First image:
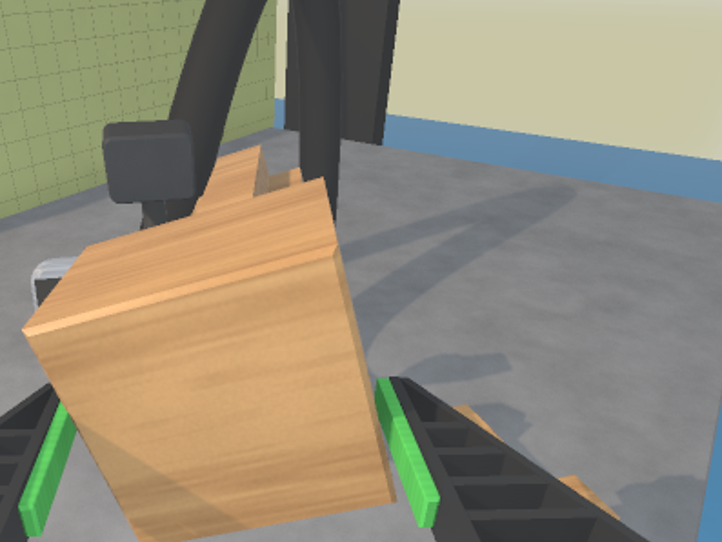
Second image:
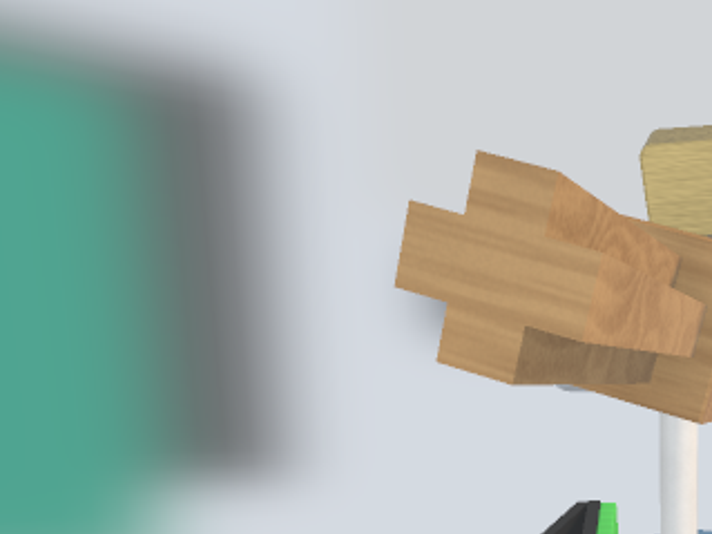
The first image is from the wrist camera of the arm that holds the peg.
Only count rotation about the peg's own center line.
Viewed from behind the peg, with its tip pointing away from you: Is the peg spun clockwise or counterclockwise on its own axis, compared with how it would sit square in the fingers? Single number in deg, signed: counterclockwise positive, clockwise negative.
17.1
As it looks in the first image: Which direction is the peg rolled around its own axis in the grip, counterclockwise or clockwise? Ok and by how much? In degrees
Counterclockwise, 17.1°
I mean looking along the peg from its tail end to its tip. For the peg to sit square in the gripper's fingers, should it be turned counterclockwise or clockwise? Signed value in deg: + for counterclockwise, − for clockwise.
-17.1
